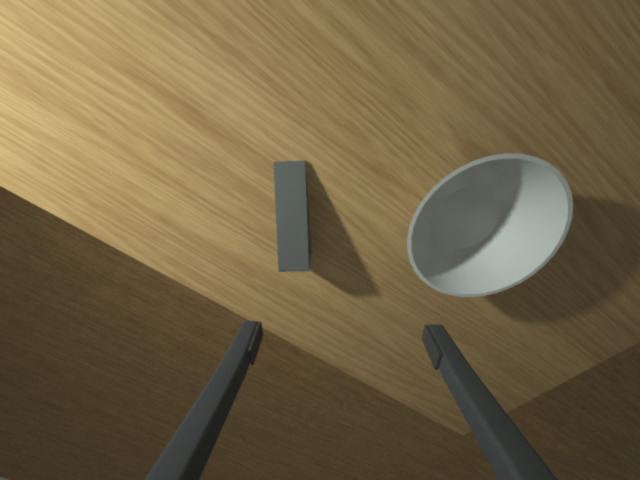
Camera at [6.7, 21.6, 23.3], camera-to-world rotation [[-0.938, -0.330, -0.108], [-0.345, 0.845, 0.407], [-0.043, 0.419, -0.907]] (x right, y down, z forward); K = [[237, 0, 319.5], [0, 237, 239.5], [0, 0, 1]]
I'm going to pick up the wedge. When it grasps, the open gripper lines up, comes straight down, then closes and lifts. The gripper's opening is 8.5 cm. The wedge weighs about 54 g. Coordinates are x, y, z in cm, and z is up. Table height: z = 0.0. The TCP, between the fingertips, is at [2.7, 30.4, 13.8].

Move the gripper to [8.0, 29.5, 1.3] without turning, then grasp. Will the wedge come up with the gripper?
Yes

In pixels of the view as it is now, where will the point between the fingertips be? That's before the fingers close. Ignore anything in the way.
[289, 209]

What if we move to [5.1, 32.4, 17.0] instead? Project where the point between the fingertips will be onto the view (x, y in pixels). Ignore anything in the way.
[274, 402]

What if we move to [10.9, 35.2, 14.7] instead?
[167, 359]

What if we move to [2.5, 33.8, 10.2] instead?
[324, 325]

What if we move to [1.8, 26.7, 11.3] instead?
[379, 255]

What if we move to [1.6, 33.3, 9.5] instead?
[337, 316]

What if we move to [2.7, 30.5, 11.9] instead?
[339, 306]

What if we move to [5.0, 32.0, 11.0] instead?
[297, 304]

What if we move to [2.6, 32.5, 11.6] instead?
[328, 326]
